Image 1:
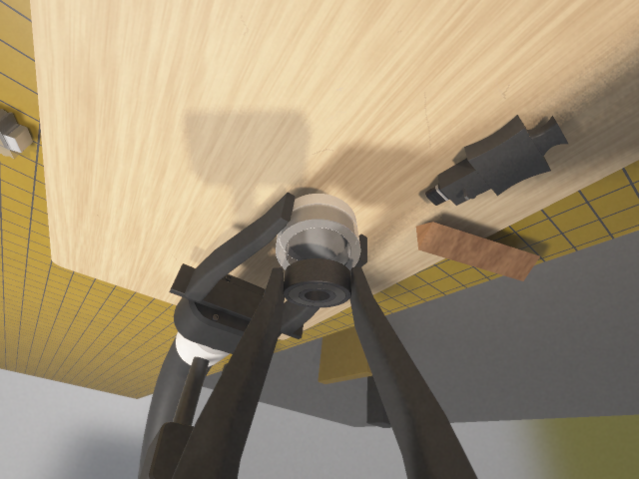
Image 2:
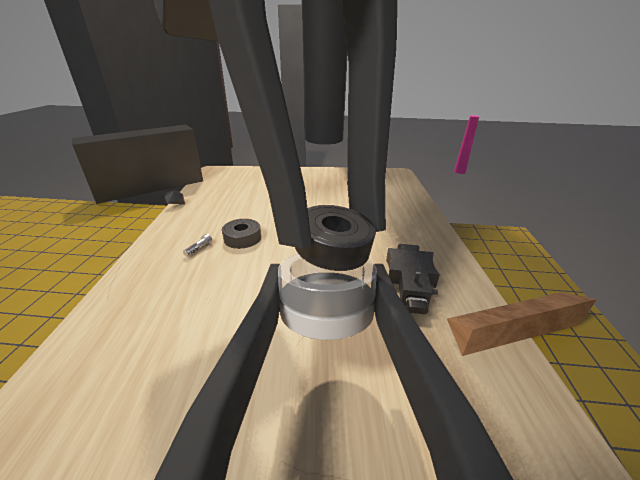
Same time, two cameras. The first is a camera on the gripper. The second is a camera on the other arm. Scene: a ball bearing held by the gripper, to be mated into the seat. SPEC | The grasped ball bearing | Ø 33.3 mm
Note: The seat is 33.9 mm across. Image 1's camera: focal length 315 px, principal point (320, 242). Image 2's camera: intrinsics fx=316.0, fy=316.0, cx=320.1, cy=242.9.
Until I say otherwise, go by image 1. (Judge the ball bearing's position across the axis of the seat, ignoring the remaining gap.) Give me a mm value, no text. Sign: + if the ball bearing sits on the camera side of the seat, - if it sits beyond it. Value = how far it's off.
-3.9

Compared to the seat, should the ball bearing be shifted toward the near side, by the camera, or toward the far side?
Toward the near side, 3.9 mm.

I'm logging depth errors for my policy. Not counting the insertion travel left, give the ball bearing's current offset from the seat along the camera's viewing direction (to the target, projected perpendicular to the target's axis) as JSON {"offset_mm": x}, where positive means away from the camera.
{"offset_mm": 3.9}

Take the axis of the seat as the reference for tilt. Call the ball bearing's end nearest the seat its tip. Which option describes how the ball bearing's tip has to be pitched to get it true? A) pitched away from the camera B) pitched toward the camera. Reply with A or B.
A
